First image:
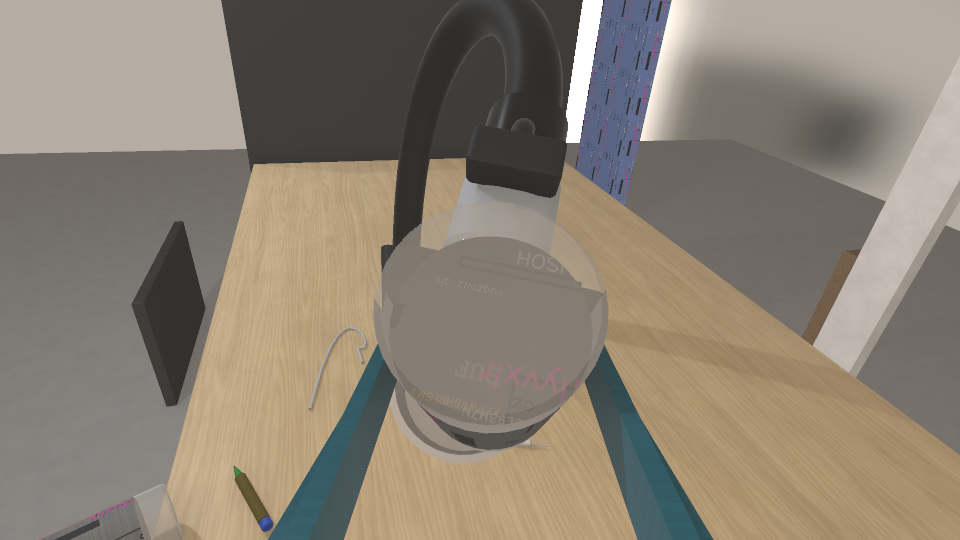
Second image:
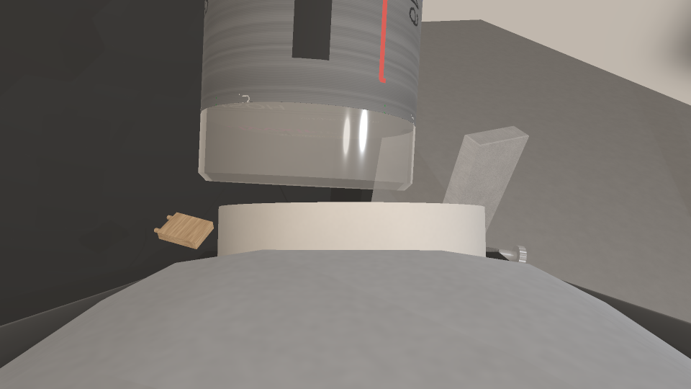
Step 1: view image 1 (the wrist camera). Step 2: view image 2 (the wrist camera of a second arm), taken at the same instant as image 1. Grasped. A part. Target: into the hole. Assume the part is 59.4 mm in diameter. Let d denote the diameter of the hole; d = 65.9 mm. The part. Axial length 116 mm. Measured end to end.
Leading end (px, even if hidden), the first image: (490, 384)
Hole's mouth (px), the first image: (463, 381)
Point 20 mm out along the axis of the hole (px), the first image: (463, 378)
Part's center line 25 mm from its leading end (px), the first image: (490, 373)
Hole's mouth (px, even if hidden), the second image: (350, 208)
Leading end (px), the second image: (307, 185)
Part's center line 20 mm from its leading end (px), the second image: (311, 116)
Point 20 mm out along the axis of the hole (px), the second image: (350, 140)
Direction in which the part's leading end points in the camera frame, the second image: [-0.05, 1.00, 0.03]
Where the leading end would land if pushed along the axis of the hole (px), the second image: (307, 208)
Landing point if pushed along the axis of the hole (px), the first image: (489, 385)
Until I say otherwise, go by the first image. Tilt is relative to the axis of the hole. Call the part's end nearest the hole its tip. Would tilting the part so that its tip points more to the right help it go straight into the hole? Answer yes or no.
no
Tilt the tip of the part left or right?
Left
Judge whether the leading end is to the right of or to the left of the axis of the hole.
Right
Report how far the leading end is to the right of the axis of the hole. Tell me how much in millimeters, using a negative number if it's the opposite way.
12.4
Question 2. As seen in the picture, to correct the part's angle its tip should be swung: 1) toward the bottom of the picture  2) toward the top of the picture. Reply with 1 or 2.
2
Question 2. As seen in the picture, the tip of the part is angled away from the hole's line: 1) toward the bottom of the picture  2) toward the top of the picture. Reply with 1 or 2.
1
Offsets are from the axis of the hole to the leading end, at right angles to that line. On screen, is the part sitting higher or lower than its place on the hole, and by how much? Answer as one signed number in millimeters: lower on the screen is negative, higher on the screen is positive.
-1.6 mm
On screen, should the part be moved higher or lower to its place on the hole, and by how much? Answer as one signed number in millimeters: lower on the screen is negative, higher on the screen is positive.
+1.6 mm
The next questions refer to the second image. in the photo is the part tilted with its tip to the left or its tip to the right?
left
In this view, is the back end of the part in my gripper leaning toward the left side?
No
